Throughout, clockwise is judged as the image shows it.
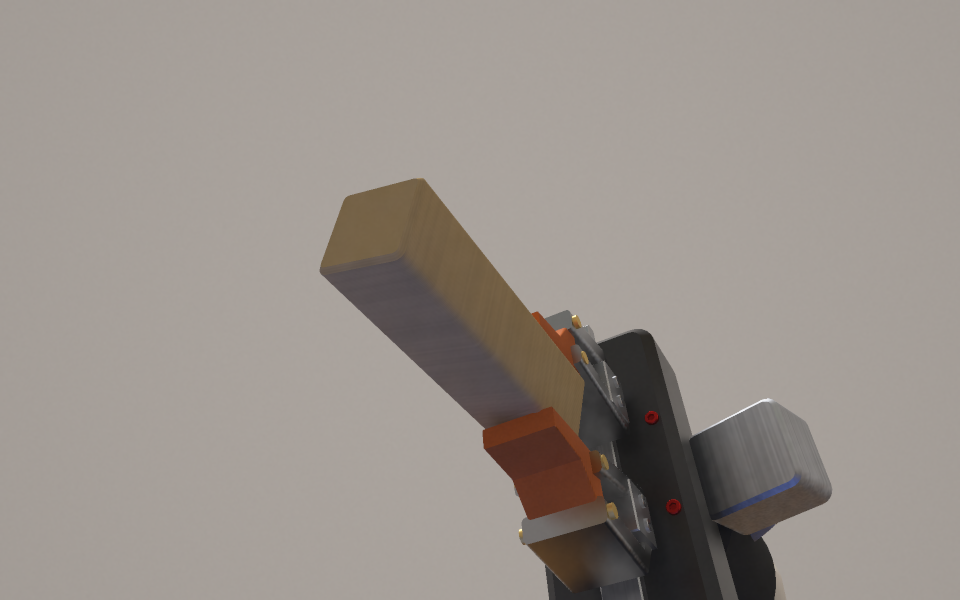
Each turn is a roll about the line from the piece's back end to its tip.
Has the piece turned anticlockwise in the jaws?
no
